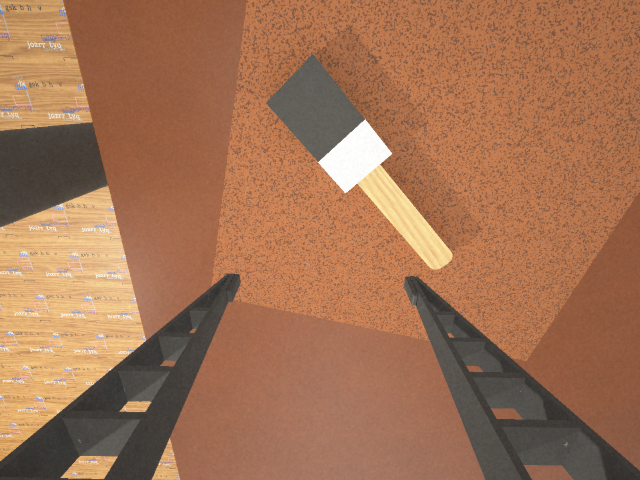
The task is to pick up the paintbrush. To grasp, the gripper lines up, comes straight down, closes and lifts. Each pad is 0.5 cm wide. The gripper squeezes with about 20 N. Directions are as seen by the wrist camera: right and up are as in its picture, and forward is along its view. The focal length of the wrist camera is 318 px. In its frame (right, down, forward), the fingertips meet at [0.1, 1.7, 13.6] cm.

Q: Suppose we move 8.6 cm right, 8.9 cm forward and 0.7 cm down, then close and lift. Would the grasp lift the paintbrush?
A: No.

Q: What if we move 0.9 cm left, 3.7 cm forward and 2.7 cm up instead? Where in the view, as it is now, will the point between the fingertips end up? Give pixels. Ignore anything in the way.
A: [305, 222]

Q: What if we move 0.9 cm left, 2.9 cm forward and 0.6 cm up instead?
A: [305, 262]

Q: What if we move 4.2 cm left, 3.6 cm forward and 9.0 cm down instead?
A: [243, 438]

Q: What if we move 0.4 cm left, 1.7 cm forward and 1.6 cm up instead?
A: [312, 243]

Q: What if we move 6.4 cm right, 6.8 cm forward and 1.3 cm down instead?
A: [420, 287]

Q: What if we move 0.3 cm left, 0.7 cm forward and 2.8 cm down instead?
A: [314, 340]

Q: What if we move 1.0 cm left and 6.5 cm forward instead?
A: [305, 267]
